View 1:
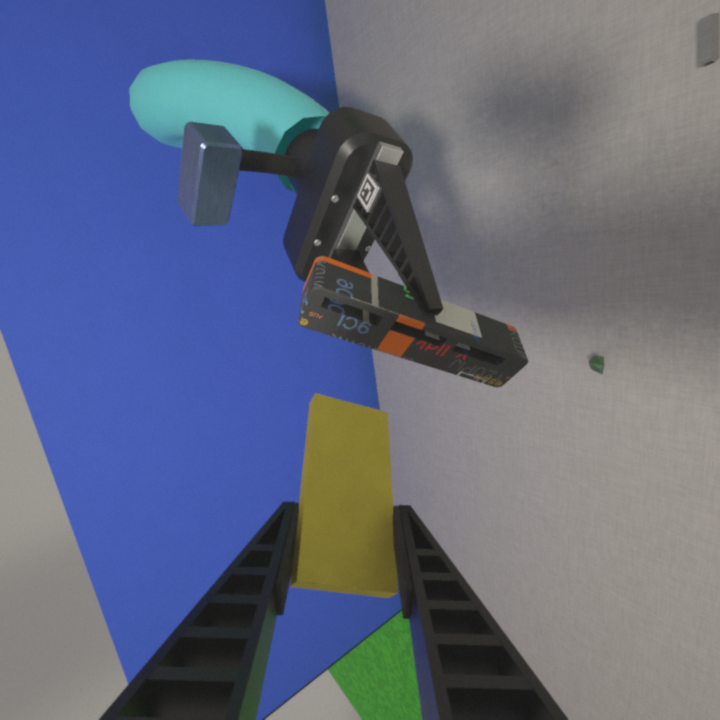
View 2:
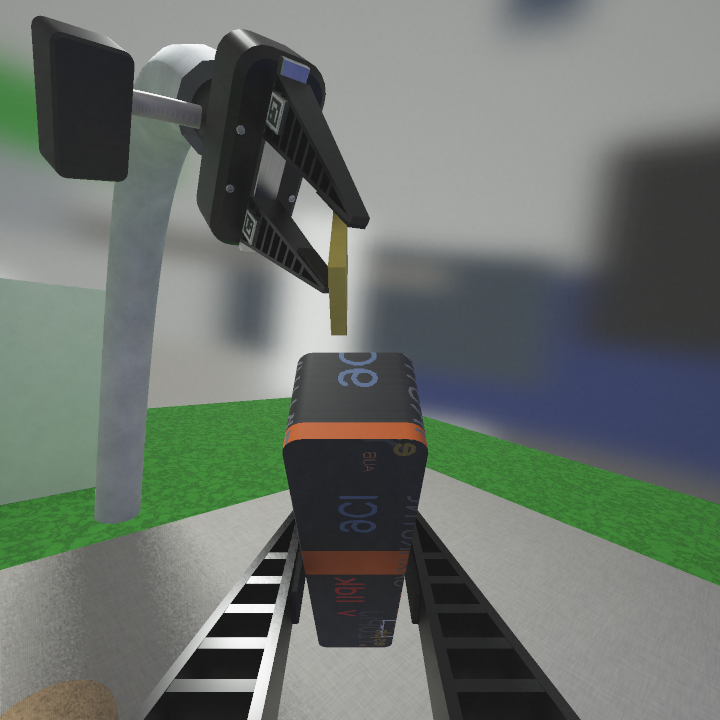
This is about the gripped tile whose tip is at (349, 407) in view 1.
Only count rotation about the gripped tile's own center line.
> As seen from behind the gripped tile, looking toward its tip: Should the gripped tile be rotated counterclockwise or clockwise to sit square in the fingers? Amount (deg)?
Counterclockwise, 21°

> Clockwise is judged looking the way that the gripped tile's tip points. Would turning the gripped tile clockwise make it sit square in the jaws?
No
